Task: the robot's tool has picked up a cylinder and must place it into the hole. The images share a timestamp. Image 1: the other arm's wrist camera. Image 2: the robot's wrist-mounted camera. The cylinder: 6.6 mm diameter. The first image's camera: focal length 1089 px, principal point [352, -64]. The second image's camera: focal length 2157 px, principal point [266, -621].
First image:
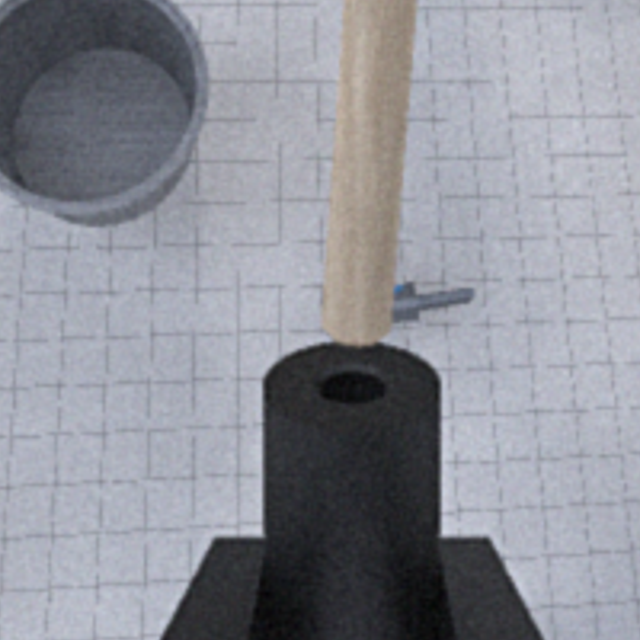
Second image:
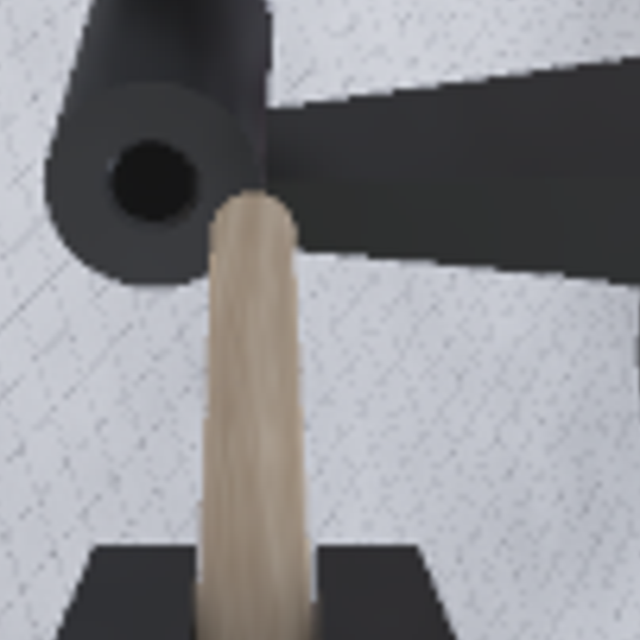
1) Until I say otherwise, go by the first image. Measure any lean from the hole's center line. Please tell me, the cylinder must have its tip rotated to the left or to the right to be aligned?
To the right.

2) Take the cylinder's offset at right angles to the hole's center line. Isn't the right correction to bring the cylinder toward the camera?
No

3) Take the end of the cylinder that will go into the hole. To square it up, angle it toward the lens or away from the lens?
Toward the lens
